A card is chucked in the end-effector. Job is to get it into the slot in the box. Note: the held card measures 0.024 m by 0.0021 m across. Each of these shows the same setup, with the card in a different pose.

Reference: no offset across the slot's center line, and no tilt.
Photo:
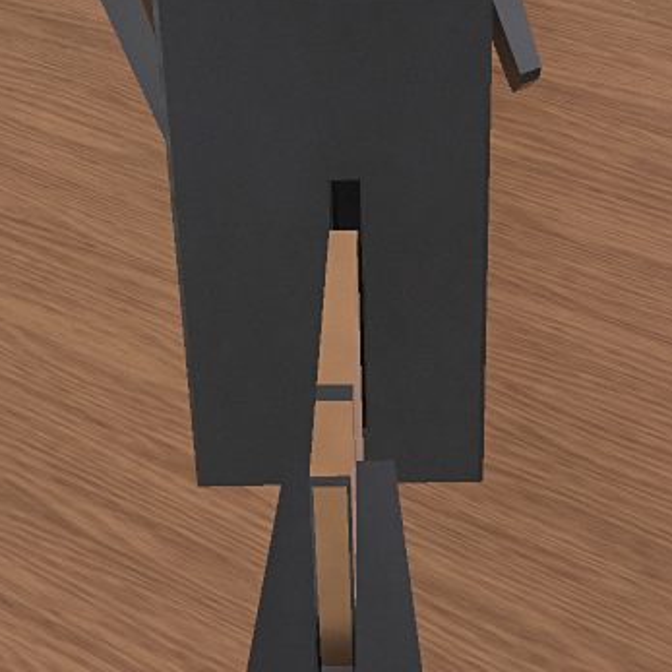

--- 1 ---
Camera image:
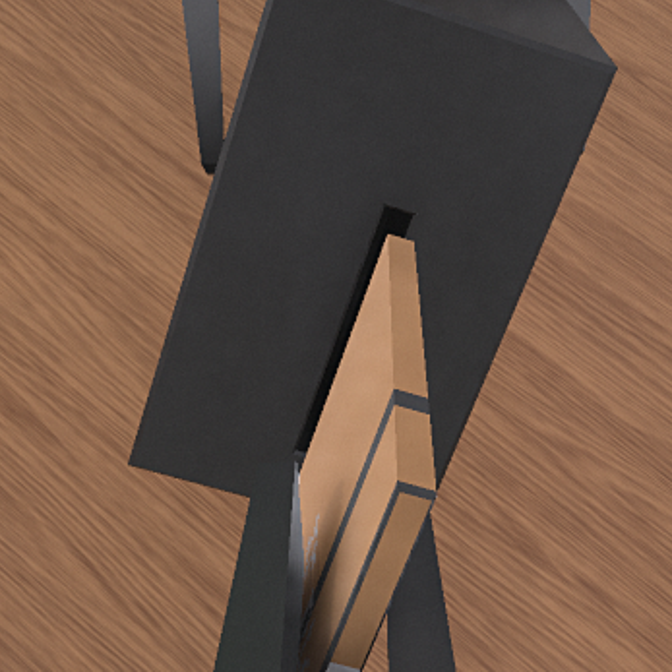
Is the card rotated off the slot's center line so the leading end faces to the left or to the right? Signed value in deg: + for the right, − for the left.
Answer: 0
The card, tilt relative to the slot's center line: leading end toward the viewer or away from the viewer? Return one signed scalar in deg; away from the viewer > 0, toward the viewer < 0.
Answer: 0
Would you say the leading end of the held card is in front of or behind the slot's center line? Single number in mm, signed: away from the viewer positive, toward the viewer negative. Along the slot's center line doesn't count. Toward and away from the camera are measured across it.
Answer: 0.0

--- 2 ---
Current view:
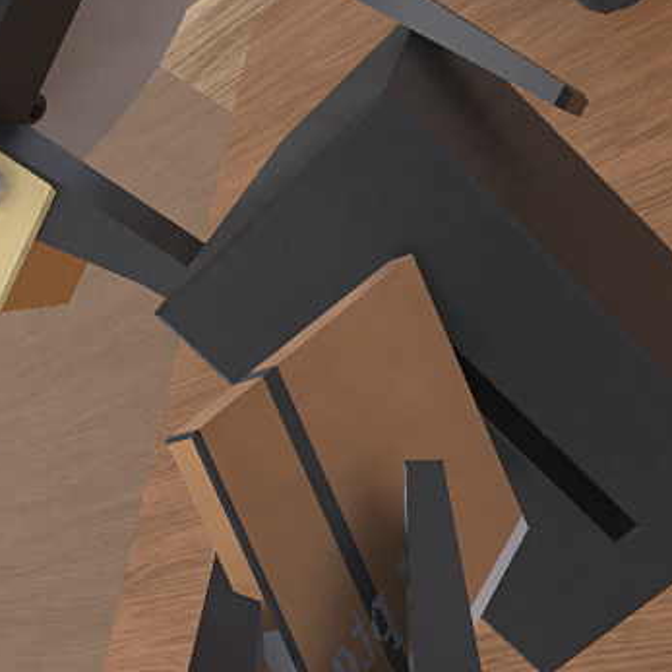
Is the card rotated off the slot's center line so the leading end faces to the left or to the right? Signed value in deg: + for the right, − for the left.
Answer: 18
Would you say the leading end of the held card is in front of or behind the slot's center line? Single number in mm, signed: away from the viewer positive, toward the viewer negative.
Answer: -4.8

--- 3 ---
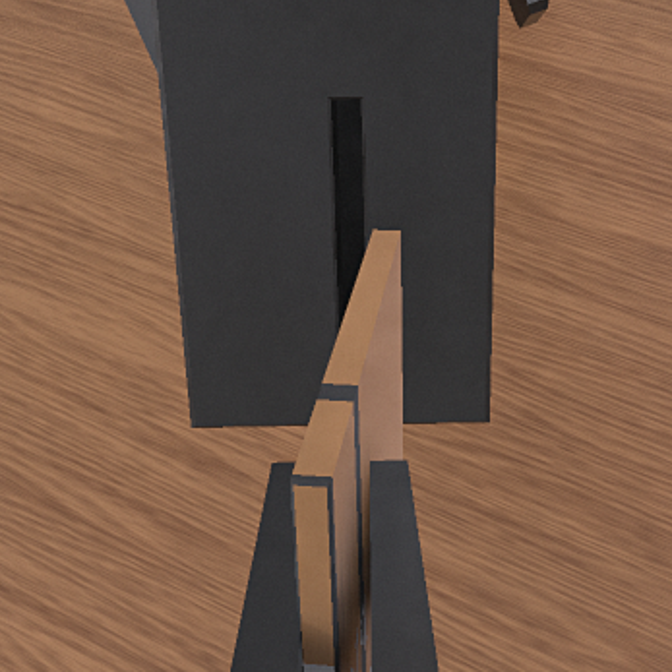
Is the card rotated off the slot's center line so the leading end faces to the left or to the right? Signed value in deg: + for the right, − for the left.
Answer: 8
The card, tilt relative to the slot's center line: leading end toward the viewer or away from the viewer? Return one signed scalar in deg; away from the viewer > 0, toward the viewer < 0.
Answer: 0
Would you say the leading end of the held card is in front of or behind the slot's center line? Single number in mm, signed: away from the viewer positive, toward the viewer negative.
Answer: 7.7

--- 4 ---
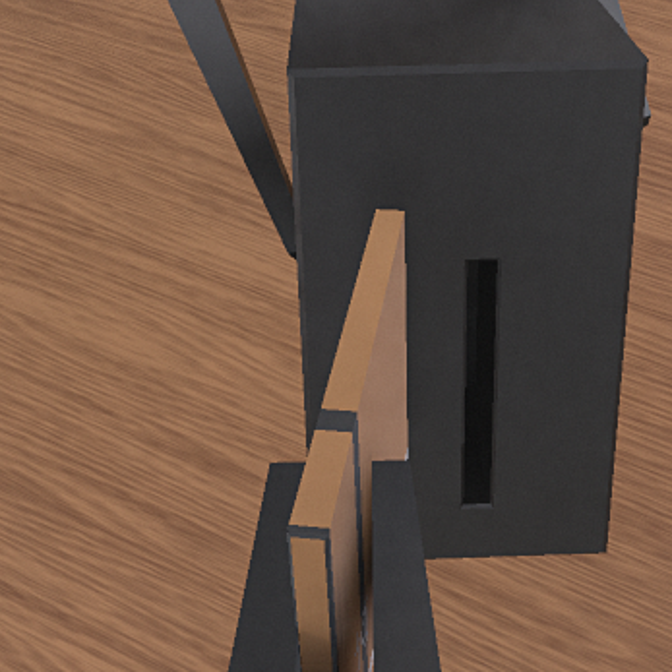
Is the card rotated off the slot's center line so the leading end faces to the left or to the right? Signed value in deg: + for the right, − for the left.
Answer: 11
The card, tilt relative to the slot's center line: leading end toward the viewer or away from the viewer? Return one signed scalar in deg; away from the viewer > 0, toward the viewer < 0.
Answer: -5
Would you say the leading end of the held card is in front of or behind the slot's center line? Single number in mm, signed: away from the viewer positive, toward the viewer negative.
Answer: -8.2

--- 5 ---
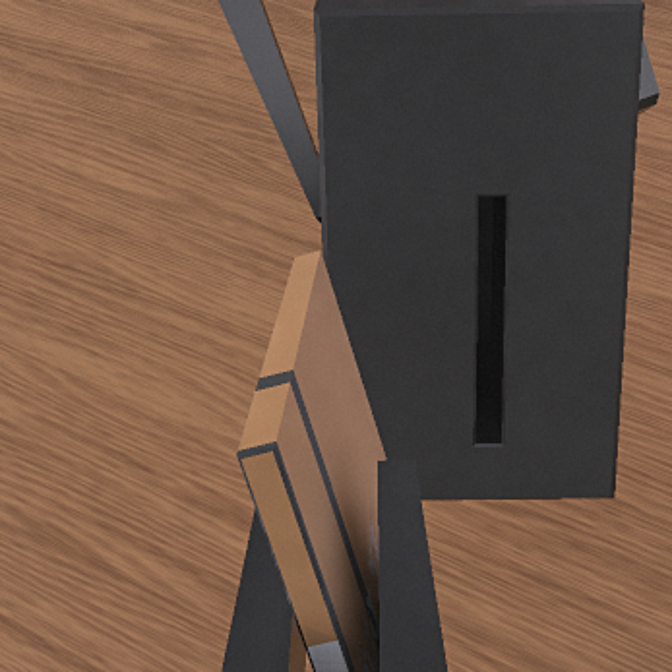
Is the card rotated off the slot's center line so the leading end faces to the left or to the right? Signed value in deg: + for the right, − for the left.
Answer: 1
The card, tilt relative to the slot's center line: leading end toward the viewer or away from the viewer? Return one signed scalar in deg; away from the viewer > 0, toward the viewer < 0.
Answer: 4

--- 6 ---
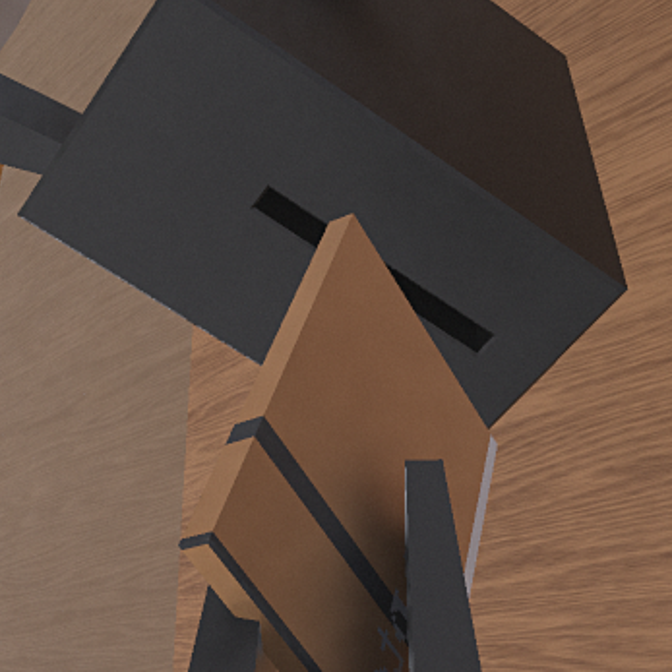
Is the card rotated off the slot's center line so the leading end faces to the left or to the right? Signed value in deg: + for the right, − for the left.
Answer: 9
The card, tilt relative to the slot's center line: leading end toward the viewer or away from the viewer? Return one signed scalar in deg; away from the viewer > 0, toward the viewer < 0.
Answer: -6
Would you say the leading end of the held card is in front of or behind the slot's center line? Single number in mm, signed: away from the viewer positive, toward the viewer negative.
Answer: -1.3

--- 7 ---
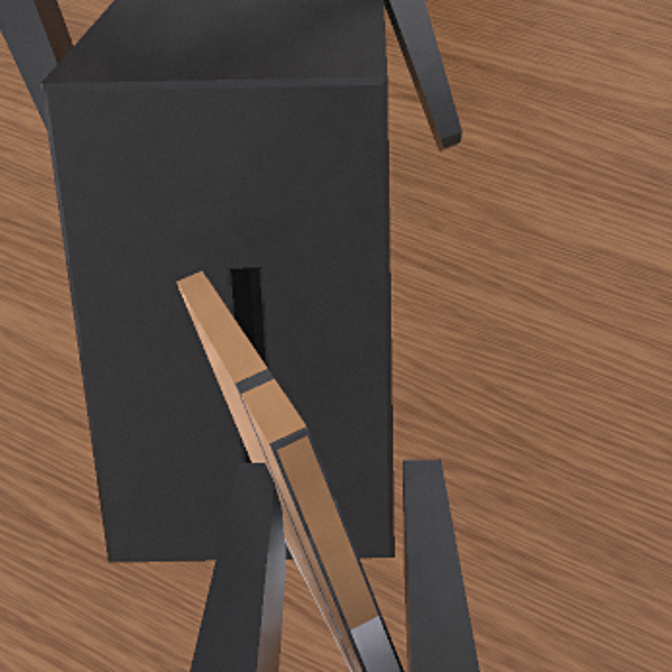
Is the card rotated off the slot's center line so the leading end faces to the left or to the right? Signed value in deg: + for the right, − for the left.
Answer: -16
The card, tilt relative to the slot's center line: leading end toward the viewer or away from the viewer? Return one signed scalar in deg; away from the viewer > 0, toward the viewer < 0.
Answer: 14
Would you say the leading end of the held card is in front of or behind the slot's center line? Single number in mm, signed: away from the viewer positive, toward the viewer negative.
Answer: -3.5
